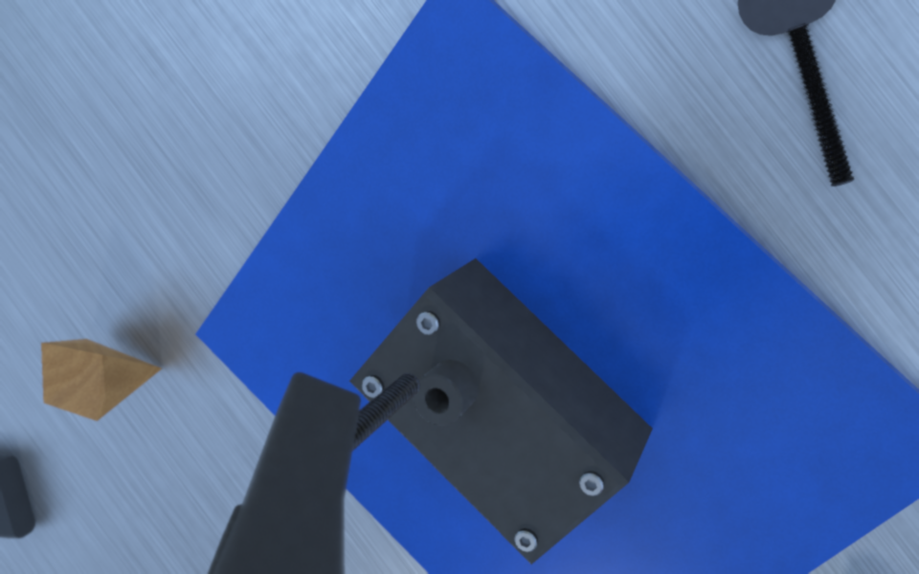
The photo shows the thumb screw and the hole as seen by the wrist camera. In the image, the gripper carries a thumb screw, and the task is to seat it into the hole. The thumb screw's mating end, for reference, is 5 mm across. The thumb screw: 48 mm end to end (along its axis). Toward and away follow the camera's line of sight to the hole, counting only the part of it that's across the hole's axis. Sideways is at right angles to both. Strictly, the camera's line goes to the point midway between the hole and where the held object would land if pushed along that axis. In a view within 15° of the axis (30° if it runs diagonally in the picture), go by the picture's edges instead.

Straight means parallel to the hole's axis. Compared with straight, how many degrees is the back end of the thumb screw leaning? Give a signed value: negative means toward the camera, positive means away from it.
+3°

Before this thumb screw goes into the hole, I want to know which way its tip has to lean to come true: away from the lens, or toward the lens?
Away from the lens

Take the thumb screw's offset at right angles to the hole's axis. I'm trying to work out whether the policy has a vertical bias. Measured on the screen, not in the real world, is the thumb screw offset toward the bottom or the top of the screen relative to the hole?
Top

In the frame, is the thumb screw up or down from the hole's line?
It's up from the line in the frame.
